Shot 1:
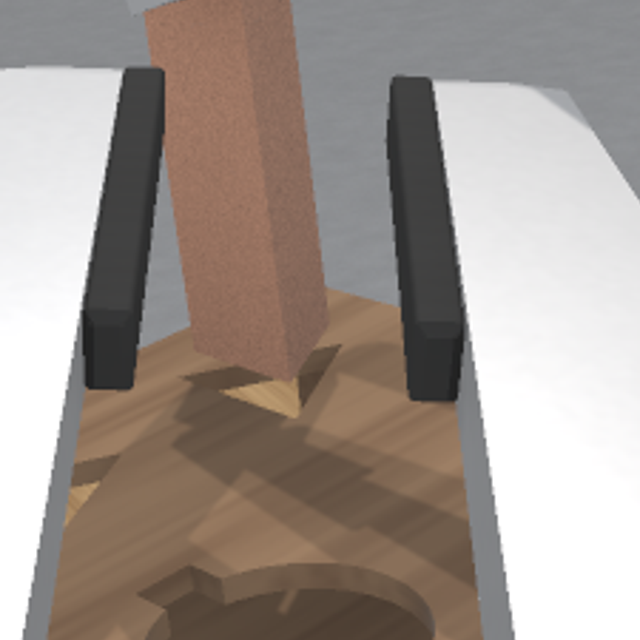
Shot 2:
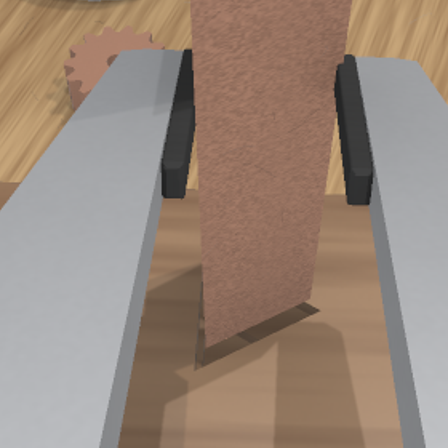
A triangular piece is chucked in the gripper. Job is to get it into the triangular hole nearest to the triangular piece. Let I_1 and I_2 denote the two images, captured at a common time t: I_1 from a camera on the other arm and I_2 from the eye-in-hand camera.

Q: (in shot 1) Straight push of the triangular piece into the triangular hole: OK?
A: Yes. It's lined up and straight, so guide it straight in.

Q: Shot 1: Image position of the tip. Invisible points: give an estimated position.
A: (271, 352)

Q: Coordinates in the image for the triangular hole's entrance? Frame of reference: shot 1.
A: (272, 378)

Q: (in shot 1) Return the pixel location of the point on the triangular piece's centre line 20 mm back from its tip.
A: (251, 203)

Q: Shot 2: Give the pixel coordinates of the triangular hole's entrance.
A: (239, 307)

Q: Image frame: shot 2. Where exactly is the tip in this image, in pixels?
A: (243, 296)

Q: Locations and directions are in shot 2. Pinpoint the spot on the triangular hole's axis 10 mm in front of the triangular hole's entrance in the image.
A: (240, 274)

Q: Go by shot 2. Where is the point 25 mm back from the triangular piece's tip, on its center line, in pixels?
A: (245, 201)

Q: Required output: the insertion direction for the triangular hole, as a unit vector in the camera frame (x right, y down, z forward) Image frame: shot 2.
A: [-0.02, 0.63, 0.78]

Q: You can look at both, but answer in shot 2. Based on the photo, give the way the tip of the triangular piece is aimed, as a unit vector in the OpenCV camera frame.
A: [-0.02, 0.63, 0.78]

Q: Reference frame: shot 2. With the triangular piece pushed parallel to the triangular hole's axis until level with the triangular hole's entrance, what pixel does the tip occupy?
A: (242, 307)

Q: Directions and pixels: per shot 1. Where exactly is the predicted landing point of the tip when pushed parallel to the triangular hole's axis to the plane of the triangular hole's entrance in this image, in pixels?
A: (274, 377)
